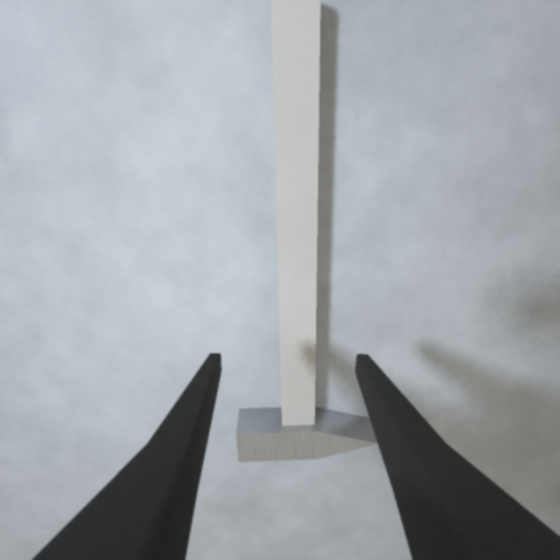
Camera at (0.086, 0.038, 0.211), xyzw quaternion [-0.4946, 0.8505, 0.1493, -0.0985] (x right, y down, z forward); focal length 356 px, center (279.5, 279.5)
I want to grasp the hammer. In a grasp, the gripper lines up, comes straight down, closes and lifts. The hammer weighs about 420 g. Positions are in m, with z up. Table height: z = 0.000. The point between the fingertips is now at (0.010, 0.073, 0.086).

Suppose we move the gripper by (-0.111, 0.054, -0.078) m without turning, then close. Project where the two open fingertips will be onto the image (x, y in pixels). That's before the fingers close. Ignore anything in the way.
(255, 445) and (330, 445)

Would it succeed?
No

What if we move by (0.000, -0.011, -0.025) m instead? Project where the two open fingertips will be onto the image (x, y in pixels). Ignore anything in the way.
(247, 322) and (364, 323)

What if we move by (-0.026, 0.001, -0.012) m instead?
(254, 390) and (372, 390)

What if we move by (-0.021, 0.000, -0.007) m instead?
(248, 387) and (372, 388)

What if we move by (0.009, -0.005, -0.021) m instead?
(226, 315) and (347, 316)
